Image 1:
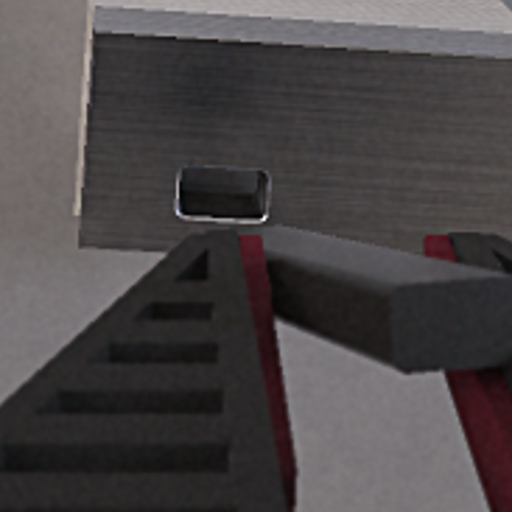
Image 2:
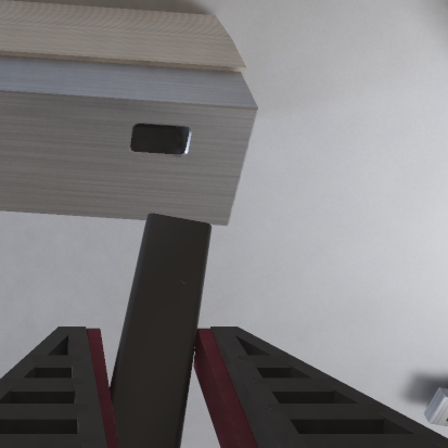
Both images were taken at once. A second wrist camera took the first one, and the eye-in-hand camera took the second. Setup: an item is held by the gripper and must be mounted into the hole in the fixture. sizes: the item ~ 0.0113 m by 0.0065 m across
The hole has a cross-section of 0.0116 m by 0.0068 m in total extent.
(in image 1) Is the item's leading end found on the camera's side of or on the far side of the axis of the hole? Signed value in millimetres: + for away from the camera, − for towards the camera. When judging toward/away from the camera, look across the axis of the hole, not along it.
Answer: -1.7
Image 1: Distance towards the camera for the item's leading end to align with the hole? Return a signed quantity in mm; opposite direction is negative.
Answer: -1.7
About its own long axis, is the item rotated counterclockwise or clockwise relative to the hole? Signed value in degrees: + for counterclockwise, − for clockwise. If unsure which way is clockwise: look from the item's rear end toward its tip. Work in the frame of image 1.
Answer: 4
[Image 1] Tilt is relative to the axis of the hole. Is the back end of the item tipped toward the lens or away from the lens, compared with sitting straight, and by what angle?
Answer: Toward the lens, 11°
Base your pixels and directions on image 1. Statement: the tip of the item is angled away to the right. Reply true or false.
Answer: false
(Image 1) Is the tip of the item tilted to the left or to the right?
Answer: The tip is tilted to the left.
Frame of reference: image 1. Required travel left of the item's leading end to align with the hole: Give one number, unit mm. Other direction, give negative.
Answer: 0.5
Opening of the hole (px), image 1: (223, 194)
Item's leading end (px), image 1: (242, 257)
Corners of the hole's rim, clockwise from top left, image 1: (180, 166), (269, 172), (265, 221), (177, 216)
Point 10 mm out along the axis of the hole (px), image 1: (229, 219)
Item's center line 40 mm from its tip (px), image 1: (407, 307)
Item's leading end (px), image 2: (177, 229)
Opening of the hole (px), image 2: (159, 140)
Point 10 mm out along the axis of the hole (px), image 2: (166, 166)
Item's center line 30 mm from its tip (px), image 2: (150, 381)
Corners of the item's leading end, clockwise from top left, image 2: (147, 212), (212, 223), (208, 246), (144, 234)
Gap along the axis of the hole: 27.8 mm
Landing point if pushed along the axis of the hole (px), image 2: (158, 147)
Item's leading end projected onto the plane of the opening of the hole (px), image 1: (224, 181)
